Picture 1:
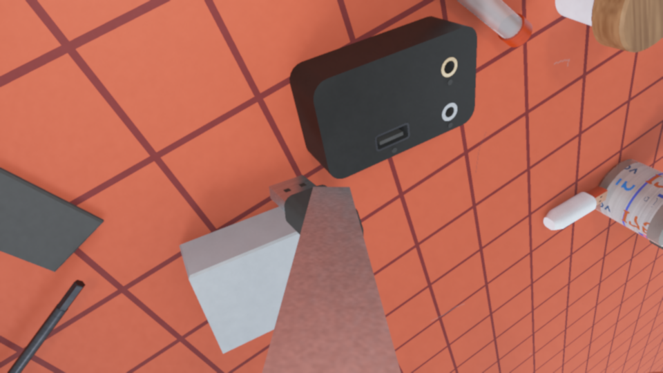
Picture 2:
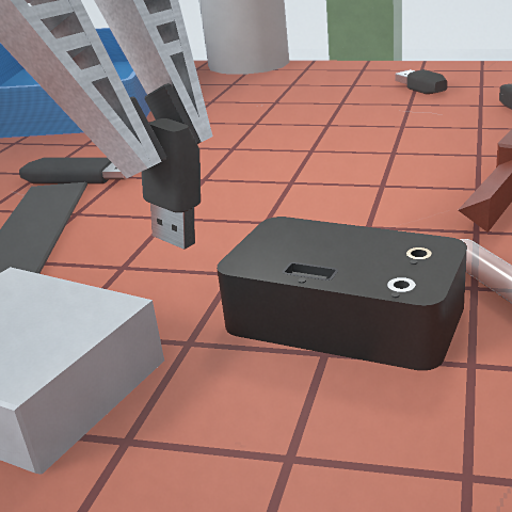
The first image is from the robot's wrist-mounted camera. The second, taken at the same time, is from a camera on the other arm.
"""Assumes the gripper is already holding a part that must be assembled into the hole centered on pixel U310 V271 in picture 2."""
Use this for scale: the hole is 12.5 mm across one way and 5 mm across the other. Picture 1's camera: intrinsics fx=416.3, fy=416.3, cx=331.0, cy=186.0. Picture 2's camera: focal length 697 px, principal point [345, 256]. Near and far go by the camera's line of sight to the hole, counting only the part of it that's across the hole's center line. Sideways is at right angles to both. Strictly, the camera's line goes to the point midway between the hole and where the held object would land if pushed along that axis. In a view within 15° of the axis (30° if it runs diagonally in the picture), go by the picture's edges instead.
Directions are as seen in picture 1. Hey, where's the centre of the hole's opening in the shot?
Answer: [392, 137]
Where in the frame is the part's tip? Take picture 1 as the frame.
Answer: [286, 186]
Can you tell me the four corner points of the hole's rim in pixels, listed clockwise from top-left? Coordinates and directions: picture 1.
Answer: [376, 137], [407, 124], [408, 136], [378, 150]
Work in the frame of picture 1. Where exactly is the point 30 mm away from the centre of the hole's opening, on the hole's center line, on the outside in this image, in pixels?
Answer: [449, 177]
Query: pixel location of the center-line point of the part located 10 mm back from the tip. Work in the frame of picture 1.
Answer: [302, 200]
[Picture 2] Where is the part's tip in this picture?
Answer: [173, 240]
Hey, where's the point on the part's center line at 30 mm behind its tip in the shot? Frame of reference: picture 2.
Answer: [169, 137]
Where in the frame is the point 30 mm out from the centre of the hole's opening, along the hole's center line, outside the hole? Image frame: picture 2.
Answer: [302, 161]
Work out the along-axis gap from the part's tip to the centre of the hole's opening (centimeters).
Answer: 0.3 cm
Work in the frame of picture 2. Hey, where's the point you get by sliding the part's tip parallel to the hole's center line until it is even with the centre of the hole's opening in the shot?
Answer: [175, 248]
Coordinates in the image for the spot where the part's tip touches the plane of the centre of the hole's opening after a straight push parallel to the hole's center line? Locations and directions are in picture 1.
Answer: [283, 182]
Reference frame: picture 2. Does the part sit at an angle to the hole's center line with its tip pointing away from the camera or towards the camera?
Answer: Away
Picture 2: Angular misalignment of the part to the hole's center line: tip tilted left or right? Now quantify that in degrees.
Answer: Left, 7°
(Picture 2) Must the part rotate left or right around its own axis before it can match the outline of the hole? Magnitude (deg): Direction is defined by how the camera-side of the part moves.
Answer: Right, 11°
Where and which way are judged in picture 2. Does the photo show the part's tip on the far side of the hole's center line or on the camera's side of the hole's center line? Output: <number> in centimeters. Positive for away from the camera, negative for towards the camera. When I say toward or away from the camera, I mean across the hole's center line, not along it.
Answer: 2.2
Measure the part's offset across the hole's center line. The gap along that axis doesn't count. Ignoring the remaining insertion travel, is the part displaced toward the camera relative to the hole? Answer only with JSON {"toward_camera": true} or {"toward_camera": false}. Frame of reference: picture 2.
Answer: {"toward_camera": false}
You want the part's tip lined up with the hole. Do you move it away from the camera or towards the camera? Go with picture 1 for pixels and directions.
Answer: Away
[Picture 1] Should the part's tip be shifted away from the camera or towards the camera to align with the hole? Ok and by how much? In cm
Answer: Away, 2.1 cm
